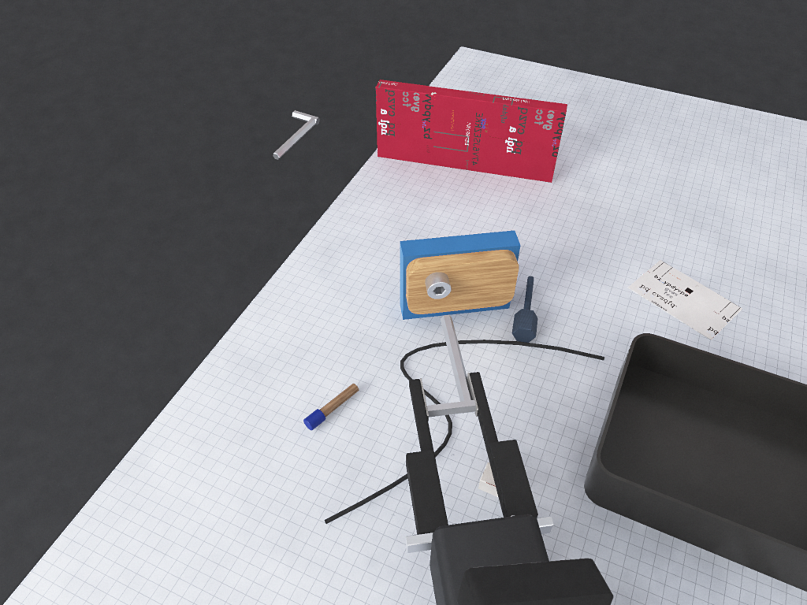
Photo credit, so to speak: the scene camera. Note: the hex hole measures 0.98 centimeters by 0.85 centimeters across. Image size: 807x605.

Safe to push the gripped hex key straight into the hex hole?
Yes. It's lined up and straight, so push it straight in.
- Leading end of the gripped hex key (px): [446, 317]
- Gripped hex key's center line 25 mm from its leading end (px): [452, 342]
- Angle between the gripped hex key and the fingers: 0 degrees
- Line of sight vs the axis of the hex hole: 48 degrees
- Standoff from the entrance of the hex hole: 29.1 mm
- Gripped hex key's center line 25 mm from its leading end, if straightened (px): [452, 342]
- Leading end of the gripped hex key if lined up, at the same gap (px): [446, 317]
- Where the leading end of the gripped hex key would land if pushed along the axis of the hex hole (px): [439, 291]
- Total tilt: 0 degrees
